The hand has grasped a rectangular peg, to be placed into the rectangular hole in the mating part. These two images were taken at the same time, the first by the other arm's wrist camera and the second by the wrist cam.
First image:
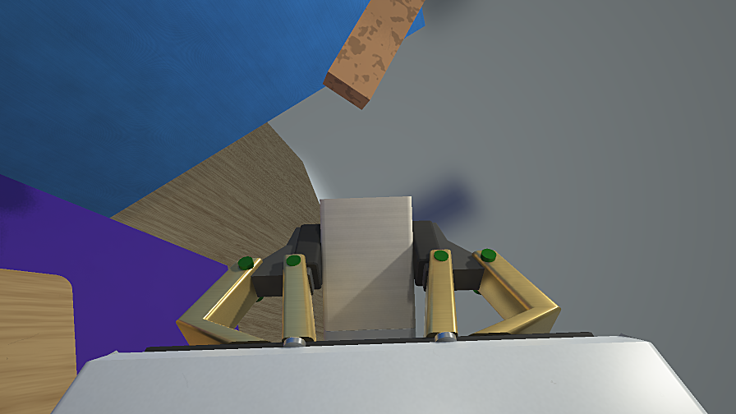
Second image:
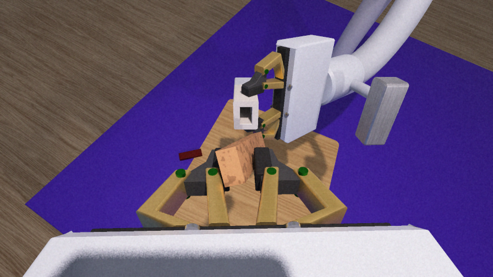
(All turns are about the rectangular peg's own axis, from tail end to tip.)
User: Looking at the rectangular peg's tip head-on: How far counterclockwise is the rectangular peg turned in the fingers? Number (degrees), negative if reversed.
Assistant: -14.4

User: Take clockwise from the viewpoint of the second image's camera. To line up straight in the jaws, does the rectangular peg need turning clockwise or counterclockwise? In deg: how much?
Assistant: clockwise, 14.4°
